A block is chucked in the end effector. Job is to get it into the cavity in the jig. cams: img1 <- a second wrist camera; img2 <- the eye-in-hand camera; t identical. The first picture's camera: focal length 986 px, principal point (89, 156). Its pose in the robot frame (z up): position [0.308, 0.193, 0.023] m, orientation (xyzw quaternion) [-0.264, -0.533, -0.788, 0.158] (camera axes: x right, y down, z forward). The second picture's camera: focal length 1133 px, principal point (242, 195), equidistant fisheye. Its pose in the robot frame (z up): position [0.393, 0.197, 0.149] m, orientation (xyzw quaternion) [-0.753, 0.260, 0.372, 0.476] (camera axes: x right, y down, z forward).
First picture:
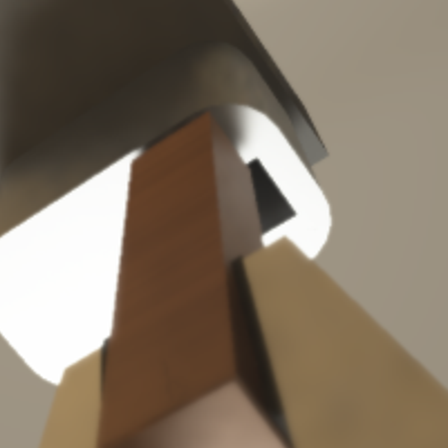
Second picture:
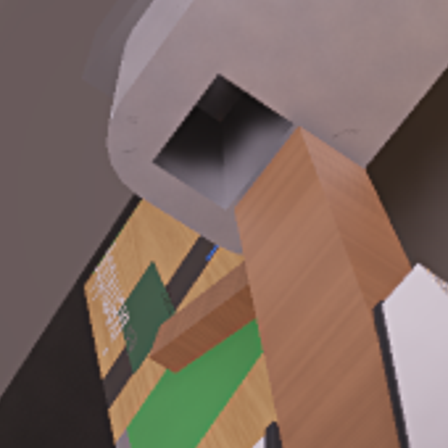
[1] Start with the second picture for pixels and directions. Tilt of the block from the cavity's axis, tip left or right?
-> left
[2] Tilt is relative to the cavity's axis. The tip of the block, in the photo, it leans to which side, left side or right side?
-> left
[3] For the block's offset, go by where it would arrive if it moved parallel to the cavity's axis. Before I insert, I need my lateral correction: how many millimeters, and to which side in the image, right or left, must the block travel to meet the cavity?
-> 11.7 mm, left
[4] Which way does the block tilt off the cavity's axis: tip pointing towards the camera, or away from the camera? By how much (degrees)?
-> 1.3° towards
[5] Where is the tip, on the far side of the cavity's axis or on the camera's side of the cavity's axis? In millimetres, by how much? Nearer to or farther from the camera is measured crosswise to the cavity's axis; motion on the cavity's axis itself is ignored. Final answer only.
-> 9.0 mm to the far side
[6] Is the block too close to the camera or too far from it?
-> Too far
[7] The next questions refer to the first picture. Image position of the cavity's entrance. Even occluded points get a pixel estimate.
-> (236, 211)
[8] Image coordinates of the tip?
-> (190, 163)
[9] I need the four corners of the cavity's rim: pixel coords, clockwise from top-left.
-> (175, 207), (257, 156), (298, 214), (217, 263)
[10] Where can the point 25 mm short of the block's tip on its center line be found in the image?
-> (191, 216)
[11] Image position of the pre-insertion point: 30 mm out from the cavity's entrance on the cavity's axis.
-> (255, 287)
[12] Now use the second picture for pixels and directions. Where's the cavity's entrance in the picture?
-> (222, 143)
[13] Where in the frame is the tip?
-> (299, 187)
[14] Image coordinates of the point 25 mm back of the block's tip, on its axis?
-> (323, 259)
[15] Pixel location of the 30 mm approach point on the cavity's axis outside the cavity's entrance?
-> (226, 221)
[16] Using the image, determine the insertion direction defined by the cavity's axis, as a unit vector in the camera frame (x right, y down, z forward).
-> [-0.04, -0.41, 0.91]
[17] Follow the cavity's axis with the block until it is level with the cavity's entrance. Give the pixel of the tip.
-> (298, 182)
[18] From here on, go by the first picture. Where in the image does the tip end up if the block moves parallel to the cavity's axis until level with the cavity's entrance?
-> (189, 159)
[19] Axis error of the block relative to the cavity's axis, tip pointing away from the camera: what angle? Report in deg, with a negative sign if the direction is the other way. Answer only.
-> 2.5
